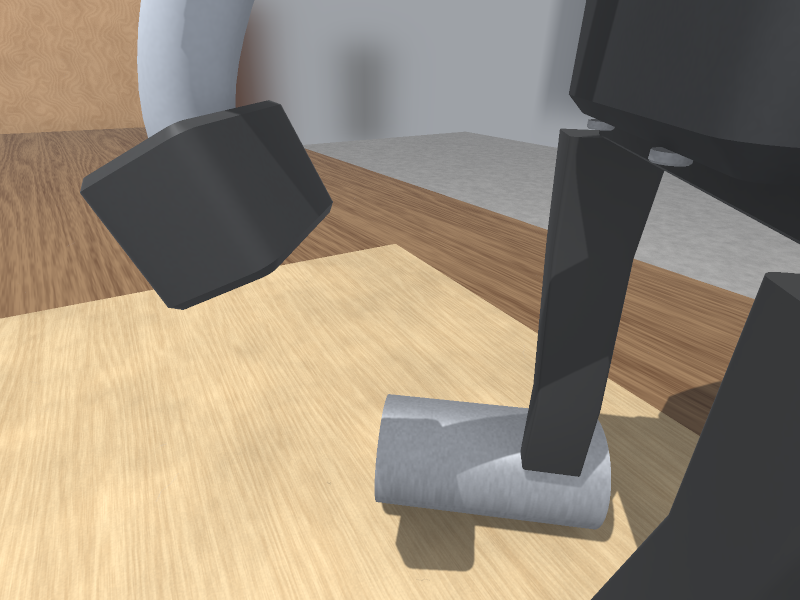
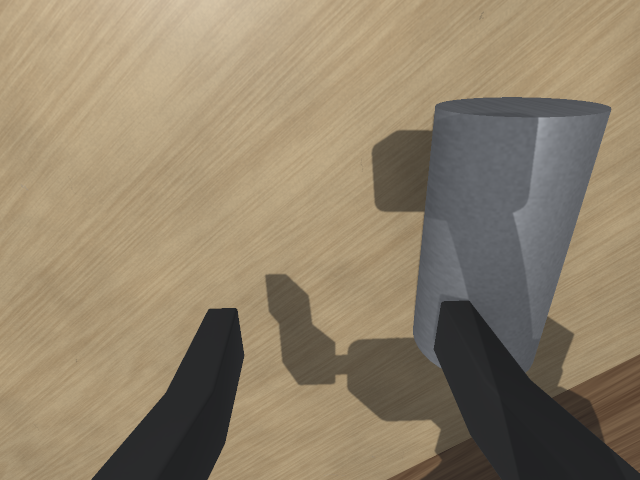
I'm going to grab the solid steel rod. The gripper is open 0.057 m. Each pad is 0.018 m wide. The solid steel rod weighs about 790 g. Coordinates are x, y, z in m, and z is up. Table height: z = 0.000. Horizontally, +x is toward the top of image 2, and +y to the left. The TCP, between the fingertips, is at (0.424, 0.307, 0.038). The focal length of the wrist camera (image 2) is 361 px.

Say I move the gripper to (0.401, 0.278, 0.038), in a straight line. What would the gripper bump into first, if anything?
The solid steel rod

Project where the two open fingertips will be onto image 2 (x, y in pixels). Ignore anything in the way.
(338, 387) and (515, 380)

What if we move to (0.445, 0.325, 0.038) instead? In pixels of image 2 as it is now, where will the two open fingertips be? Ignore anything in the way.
(164, 271) and (381, 264)
